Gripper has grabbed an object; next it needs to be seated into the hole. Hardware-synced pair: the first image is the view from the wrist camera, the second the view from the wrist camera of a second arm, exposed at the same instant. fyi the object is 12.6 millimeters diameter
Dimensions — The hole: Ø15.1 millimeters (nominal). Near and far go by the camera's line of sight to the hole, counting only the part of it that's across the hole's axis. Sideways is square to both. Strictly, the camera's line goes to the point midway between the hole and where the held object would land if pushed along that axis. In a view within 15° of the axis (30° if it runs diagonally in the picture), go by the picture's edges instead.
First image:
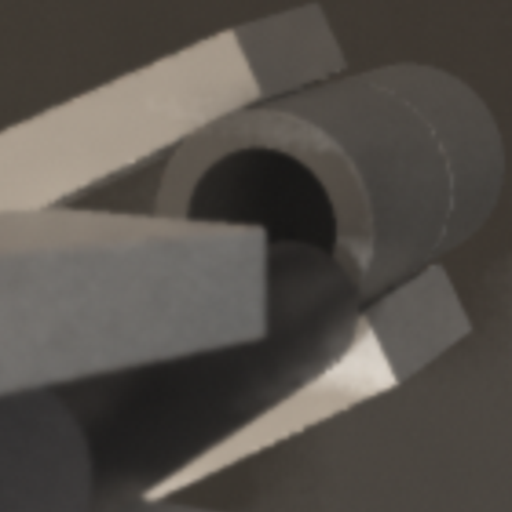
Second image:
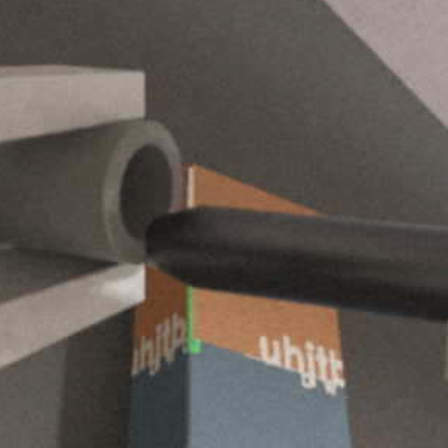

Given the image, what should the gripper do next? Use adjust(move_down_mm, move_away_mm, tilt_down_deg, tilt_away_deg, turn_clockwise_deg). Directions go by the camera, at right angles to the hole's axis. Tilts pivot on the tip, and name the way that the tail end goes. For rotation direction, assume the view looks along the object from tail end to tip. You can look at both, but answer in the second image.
adjust(-7.2, -4.3, 1, -3, 0)
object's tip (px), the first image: (314, 297)
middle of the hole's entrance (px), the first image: (260, 226)
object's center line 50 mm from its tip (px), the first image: (119, 405)
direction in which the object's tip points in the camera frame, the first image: [0.28, 0.03, 0.96]
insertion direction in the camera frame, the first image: [0.33, -0.01, 0.95]
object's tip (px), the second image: (157, 241)
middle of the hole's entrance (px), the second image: (147, 192)
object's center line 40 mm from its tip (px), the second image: (408, 270)
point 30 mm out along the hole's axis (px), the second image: (325, 213)
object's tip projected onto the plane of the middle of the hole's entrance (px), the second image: (155, 241)
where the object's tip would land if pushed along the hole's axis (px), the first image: (316, 297)
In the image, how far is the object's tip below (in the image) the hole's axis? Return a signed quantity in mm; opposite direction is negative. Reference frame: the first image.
8.2
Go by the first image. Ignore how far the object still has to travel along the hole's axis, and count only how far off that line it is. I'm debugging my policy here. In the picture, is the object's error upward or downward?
Downward
